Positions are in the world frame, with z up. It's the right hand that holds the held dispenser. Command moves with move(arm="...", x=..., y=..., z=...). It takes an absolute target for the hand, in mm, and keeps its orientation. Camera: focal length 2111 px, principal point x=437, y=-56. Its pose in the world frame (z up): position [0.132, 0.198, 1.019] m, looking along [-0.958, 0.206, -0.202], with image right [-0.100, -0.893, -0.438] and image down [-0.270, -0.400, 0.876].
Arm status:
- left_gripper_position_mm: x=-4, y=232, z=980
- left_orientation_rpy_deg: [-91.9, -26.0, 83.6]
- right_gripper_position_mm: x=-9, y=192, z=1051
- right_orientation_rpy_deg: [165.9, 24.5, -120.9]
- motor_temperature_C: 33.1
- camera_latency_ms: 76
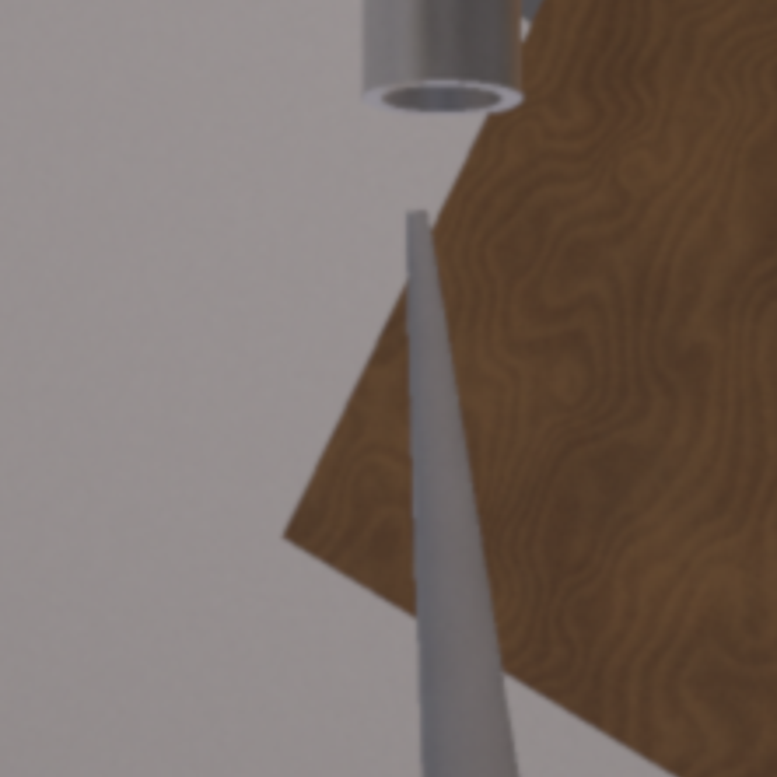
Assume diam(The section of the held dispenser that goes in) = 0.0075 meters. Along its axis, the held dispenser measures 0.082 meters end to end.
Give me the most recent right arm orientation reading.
[165.9, 24.5, -120.9]
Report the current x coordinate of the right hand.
-9
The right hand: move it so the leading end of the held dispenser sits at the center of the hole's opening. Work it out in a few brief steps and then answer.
Now at x=-9, y=192, z=1051
Move by x=4, y=1, z=-7
x: -9 + 4 = -5
y: 192 + 1 = 193
z: 1051 - 7 = 1044
Answer: move(arm="right", x=-5, y=193, z=1044)
